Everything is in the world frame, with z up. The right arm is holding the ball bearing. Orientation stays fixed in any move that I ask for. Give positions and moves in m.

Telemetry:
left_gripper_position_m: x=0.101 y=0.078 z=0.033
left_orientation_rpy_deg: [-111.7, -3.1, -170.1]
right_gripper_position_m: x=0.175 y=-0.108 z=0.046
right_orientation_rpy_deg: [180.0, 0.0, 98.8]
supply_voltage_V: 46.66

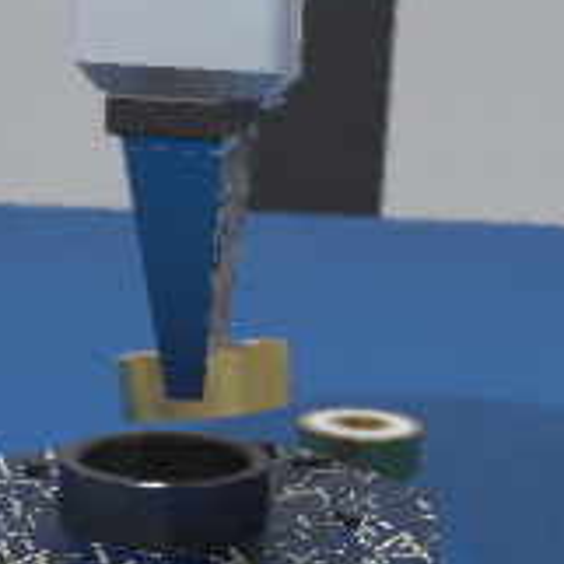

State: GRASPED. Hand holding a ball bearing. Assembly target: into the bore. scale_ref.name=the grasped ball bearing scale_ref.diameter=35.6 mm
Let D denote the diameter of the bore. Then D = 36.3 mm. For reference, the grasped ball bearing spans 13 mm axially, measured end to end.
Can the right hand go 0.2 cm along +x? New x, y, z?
x=0.177 y=-0.108 z=0.046
